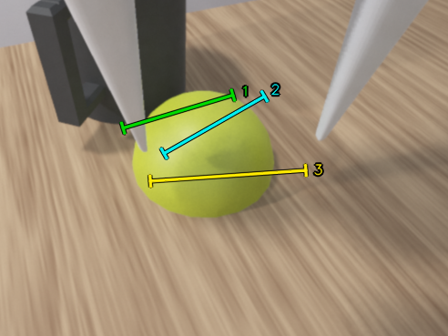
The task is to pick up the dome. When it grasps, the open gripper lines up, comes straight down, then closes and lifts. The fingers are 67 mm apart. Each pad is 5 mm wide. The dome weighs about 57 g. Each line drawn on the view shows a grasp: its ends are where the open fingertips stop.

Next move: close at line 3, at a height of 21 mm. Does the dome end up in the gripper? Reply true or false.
false
